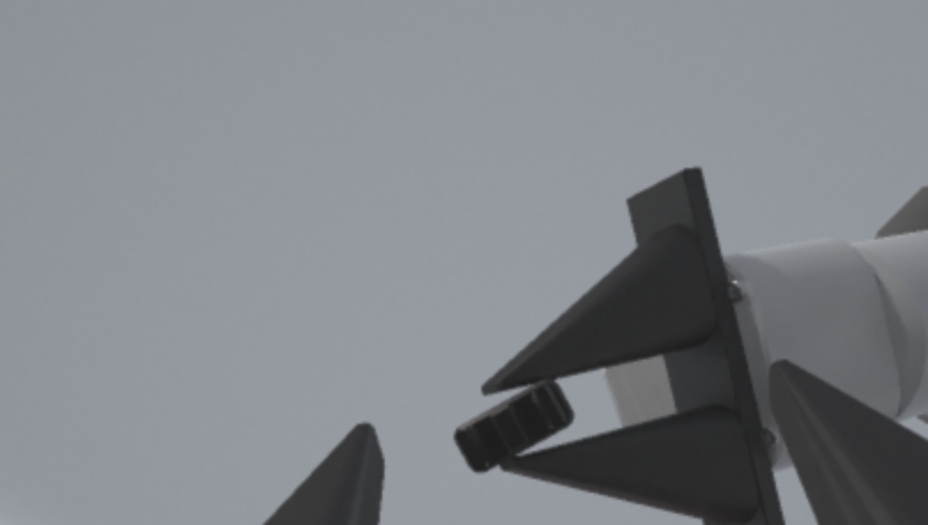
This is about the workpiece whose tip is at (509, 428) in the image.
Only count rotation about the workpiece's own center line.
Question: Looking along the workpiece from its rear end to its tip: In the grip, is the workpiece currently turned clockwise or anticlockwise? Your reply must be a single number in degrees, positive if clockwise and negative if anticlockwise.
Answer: 15.3
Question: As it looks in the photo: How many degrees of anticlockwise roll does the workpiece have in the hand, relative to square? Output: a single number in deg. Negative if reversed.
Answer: 15.3
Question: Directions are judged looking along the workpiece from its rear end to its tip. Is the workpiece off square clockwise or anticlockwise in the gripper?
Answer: Clockwise
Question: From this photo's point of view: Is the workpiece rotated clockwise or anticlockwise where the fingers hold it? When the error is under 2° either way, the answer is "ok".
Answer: Anticlockwise
